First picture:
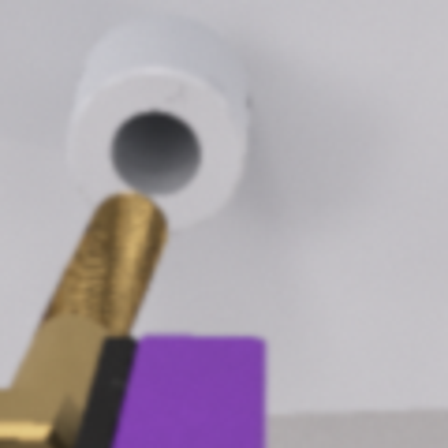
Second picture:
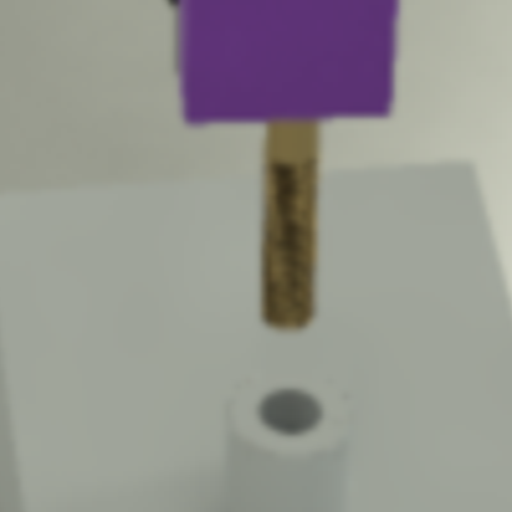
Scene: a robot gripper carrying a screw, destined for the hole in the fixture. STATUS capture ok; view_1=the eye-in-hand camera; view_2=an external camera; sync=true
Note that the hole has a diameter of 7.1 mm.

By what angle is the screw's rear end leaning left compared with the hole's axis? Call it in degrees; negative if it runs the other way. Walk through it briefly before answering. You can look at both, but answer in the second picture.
Tip at [287, 316]
20 mm back along its center line: [291, 166]
If it were straight, that would be at [293, 178]
The difference has a component of 2.3 px left
At about 9.45 px/mm, that's 2.3 / 9.45 = 0.2 mm
Its rear end leans asin(0.2 / 20) = 1° that way, so its tip points right
So: 1
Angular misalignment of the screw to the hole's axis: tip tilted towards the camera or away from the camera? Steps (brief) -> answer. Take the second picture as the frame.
If it were straight, the screw would be seen about 47° from end-on
It's seen about 53° from end-on
Its rear end leans 53 - 47 = 6° away from the camera, so its tip points towards the camera
So: towards
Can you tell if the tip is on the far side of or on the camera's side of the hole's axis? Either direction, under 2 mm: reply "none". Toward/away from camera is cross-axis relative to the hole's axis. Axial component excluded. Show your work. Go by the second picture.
The second picture: tip at [287, 316], hole at [290, 411]
The first picture: tip at [130, 227], hole at [156, 153]
Let g be the gap along the axis, d the offset away from the second picture's camera, and s the offset to the right in the second picture
s ≈ -0.8 mm
In the second picture it looks 10.3 mm out along the axis: 0.71 g + 0.7 d = 10.3
In the first picture it looks -1.1 mm across the axis (right is positive): -1.0 d - 0.02 s = -1.1
Solving: g = 13.4 mm, d = 1.1 mm
So: none
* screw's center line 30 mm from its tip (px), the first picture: [51, 404]
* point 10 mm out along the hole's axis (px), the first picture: [148, 202]
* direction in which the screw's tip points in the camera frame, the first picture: [0.07, -0.45, 0.89]
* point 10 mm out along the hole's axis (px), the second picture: [293, 346]
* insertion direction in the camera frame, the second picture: [0.03, 0.77, 0.63]
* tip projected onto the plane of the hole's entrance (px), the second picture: [283, 404]
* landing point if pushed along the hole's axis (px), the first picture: [141, 161]
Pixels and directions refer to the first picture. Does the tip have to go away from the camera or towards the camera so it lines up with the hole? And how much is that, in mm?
towards, 0.8 mm
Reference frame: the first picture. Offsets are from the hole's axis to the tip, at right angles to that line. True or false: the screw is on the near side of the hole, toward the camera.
False
